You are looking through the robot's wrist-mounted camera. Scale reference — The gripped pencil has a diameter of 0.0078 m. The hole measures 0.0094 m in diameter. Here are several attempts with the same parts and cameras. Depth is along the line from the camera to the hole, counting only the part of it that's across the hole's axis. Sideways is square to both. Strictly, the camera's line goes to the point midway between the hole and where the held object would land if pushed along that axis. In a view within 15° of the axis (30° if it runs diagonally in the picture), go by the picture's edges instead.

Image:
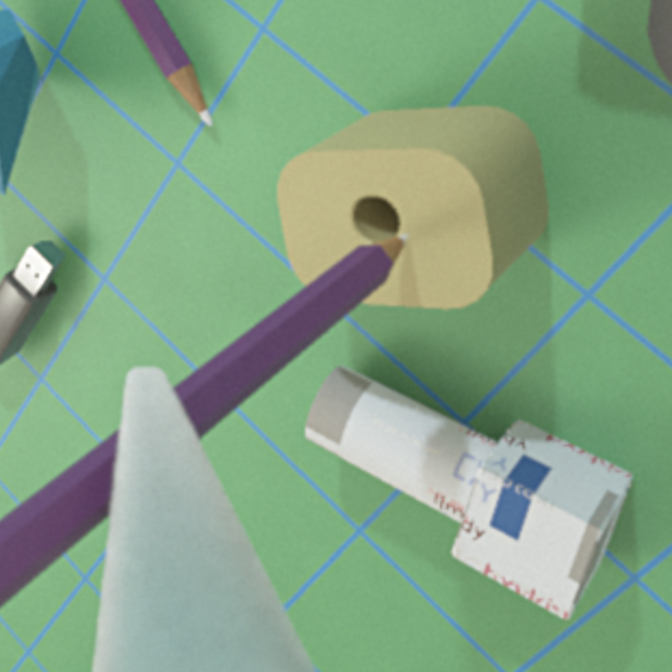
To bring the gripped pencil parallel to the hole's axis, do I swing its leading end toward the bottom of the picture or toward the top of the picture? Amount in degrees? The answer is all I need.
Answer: 0 degrees

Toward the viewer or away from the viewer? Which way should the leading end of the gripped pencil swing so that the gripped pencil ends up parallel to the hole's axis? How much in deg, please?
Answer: 0 degrees

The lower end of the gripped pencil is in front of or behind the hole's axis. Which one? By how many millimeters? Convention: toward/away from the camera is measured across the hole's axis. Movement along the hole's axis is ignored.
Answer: 3.0 mm in front
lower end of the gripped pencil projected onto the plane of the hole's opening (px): x=406, y=235
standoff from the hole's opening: 0.2 mm

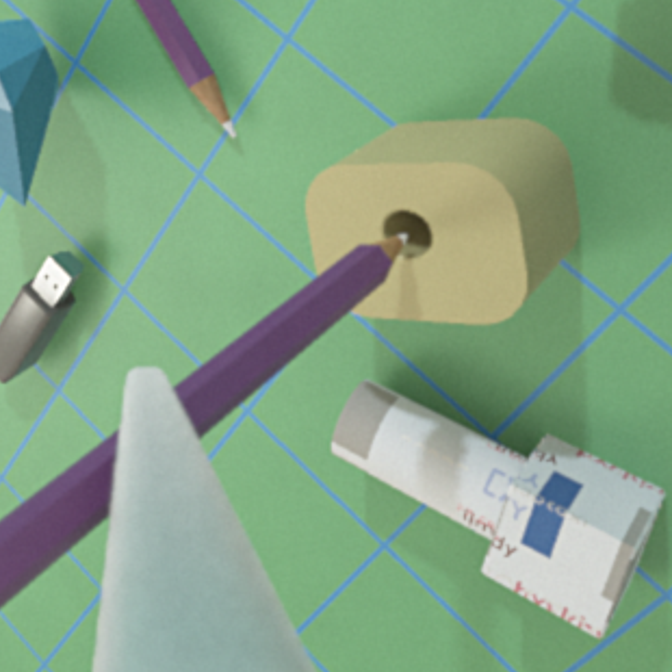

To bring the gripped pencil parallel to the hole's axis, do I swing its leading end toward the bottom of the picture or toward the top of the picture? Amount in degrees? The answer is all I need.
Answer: 0 degrees

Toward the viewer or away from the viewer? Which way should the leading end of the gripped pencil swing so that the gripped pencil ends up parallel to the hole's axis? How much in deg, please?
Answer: 0 degrees

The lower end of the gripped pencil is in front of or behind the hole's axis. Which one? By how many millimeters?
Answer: 0.0 mm
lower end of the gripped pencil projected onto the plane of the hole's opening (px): x=406, y=234
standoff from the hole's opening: 0.6 mm

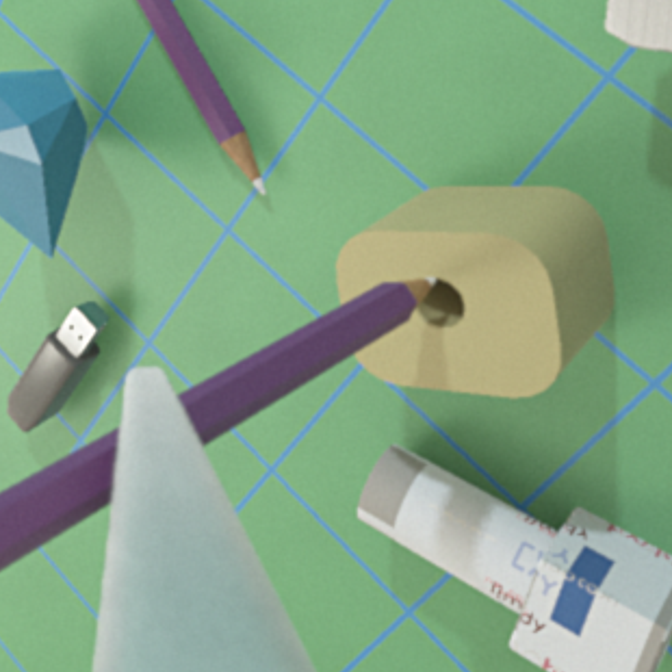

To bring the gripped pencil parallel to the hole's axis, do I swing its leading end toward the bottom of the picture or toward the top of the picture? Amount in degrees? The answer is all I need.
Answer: 4 degrees up
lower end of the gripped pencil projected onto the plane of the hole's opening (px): x=434, y=278
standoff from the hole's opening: 0.2 mm

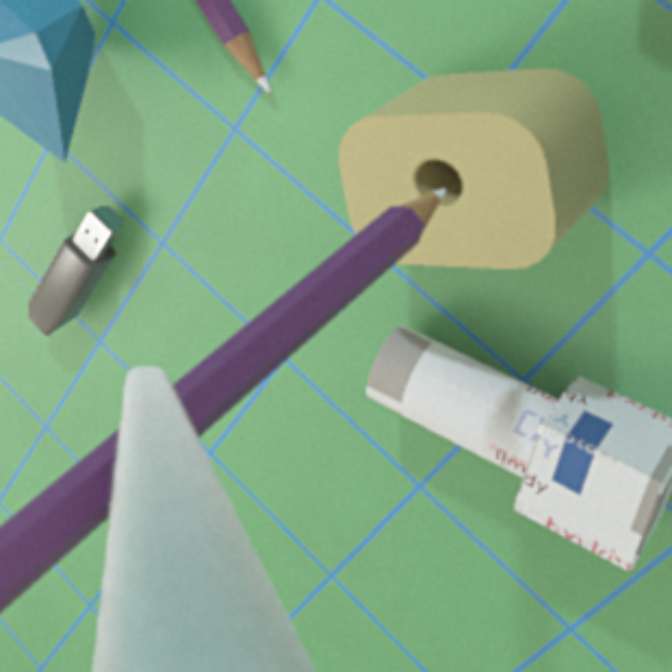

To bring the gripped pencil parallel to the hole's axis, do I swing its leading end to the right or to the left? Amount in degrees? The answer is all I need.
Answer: 3 degrees left

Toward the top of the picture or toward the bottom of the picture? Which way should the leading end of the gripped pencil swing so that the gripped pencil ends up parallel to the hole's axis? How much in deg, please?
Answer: 5 degrees down

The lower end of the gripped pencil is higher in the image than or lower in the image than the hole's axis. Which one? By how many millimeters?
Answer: 4.9 mm higher
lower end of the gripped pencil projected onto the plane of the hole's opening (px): x=472, y=168
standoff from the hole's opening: 13.0 mm

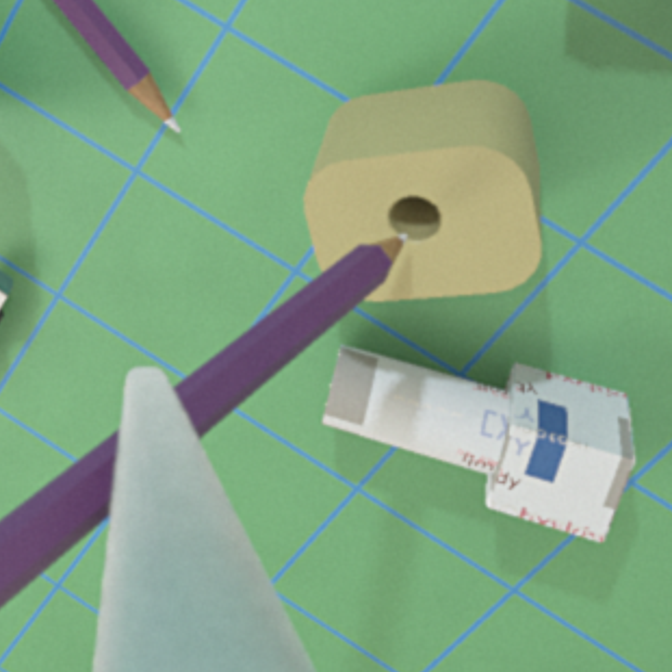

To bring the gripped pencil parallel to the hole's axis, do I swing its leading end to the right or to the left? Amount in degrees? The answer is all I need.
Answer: 19 degrees left

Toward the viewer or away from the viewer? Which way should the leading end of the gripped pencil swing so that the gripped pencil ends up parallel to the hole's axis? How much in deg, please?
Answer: 5 degrees toward

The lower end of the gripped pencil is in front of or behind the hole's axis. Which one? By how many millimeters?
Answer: 1.4 mm behind
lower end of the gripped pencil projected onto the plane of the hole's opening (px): x=407, y=224
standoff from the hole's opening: 4.3 mm

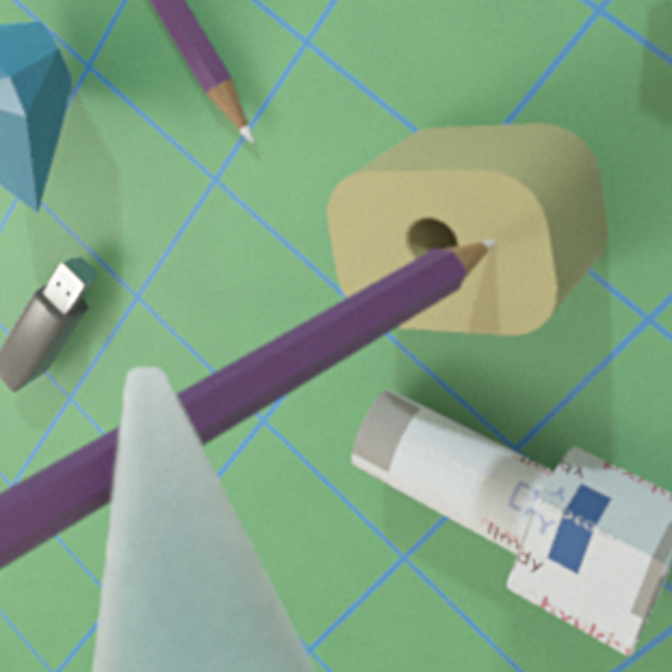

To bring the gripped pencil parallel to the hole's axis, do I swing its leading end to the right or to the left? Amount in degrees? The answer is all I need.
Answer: 11 degrees left

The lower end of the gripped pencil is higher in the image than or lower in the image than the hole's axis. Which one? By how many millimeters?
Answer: 3.5 mm higher
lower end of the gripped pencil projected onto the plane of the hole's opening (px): x=493, y=241
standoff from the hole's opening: 0.2 mm

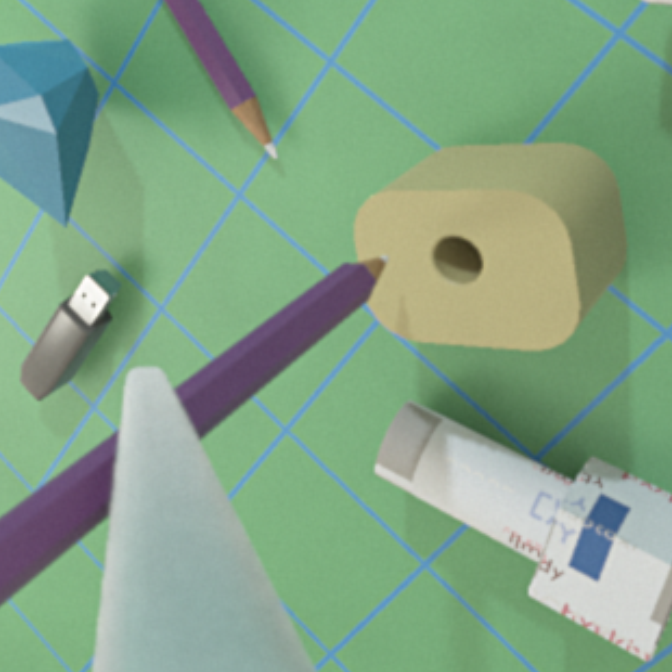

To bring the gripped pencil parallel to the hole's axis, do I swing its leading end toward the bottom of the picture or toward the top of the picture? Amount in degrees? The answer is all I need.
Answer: 0 degrees

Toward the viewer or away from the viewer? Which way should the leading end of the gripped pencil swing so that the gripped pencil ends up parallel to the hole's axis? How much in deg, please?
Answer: 4 degrees toward

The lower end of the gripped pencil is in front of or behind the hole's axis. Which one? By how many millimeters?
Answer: 6.6 mm behind
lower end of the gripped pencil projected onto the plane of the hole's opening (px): x=401, y=245
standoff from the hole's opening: 6.7 mm

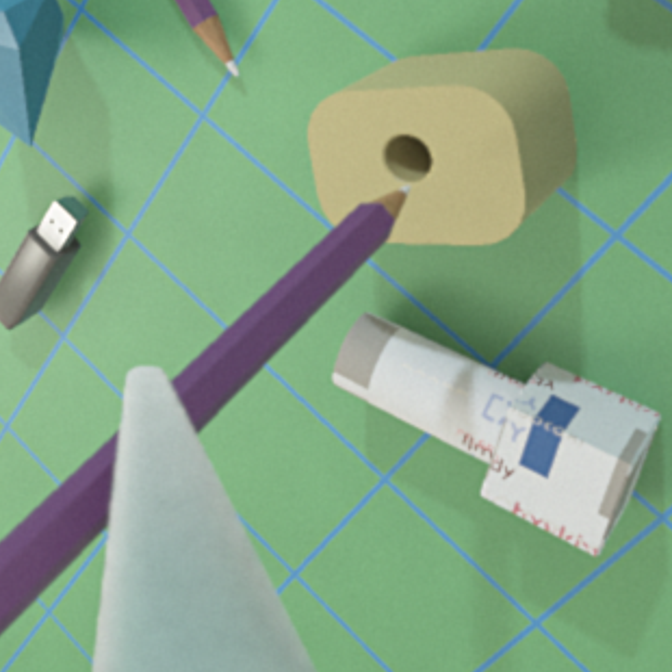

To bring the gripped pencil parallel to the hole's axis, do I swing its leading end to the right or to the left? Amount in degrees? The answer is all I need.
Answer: 0 degrees

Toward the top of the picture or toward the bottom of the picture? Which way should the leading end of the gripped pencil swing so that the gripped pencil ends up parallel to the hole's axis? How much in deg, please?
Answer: 6 degrees down

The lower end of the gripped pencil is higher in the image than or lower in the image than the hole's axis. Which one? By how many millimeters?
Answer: 2.0 mm lower
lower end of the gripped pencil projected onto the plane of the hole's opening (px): x=427, y=173
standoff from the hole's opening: 8.6 mm
